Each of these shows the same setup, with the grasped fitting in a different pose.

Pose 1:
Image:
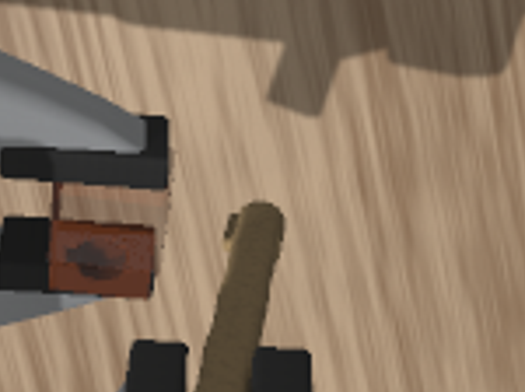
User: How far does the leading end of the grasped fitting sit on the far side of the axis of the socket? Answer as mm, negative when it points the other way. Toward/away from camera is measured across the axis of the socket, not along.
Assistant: -11.4
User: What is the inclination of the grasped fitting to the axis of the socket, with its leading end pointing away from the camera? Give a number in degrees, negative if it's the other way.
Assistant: 11
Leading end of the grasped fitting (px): [261, 222]
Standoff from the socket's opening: 0.9 mm

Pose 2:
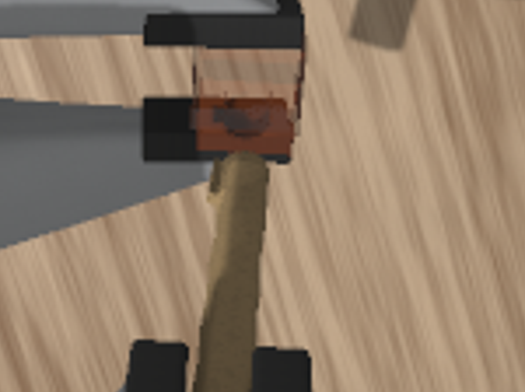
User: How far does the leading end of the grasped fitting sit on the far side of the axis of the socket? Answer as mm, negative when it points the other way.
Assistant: -2.3
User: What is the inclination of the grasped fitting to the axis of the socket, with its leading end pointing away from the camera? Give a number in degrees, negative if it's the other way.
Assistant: 0
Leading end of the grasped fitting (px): [244, 171]
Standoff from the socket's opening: 19.4 mm
